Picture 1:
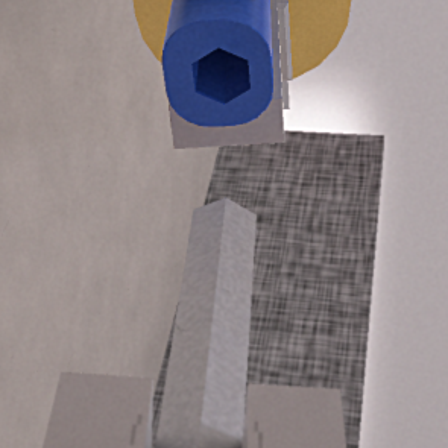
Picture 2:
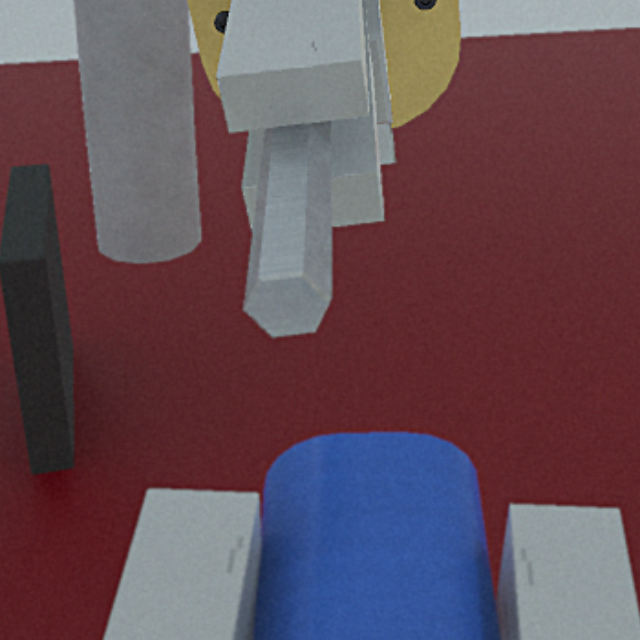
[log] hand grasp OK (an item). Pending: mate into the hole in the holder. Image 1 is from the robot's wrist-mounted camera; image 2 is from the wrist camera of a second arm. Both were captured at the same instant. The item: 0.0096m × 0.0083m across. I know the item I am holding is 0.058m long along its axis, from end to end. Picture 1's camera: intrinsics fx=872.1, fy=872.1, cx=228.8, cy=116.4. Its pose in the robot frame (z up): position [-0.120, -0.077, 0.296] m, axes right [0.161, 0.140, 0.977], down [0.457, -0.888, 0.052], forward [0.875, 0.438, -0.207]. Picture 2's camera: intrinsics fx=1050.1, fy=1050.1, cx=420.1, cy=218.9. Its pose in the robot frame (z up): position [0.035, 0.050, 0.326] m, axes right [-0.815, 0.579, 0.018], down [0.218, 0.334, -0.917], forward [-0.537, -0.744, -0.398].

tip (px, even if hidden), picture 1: [224, 224]
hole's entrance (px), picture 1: [221, 76]
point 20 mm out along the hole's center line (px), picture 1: [216, 149]
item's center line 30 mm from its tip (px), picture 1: [203, 407]
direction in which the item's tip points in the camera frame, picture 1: [0.06, -0.53, 0.85]
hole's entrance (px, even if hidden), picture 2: [369, 495]
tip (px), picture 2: [287, 307]
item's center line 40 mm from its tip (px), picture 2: [297, 137]
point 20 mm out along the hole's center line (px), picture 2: [364, 346]
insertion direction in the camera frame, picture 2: [0.07, 0.56, -0.83]
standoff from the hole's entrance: 25.9 mm
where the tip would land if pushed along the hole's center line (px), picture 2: [276, 493]
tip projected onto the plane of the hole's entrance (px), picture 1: [228, 121]
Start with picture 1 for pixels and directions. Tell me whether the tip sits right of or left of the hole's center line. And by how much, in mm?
right, 1.6 mm
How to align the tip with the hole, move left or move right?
left
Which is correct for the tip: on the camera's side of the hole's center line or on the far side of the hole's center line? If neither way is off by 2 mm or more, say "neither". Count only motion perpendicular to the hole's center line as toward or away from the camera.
far side
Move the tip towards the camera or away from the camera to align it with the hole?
towards
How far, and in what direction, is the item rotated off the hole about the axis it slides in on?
9 degrees clockwise
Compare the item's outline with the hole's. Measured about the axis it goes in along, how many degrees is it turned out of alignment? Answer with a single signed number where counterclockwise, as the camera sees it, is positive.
-9 degrees
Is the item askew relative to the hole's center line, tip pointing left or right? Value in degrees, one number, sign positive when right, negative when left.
2
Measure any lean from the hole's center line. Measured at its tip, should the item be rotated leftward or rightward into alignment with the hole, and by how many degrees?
Leftward, 2°
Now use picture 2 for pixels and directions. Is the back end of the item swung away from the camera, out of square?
Yes
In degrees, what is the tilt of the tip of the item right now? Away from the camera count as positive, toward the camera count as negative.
-2°
